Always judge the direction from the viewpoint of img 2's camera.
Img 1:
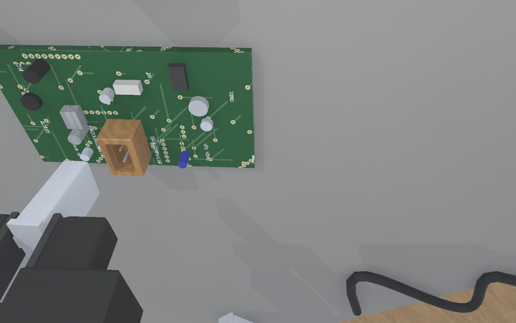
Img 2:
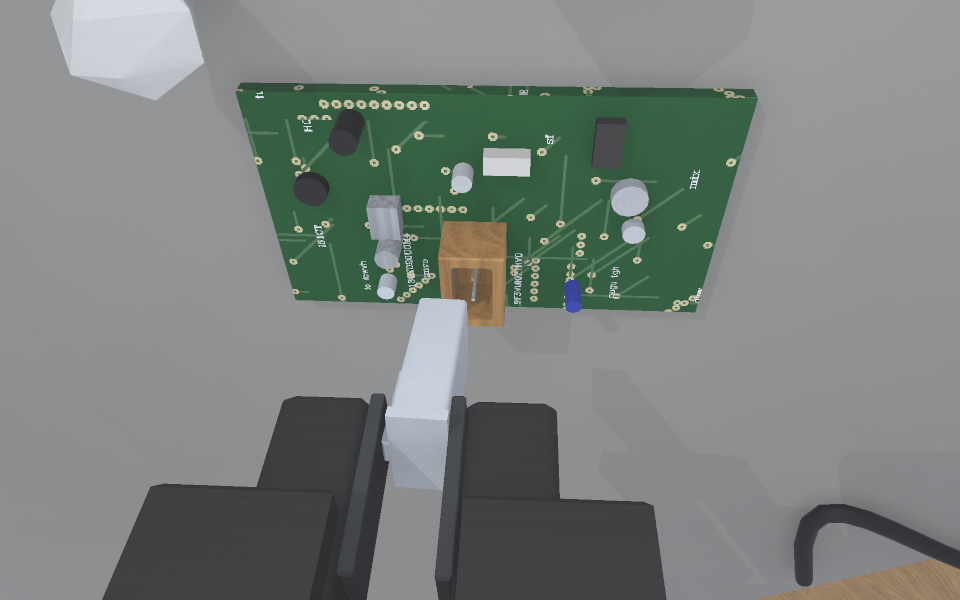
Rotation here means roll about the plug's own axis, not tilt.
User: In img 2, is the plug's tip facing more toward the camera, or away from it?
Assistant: away
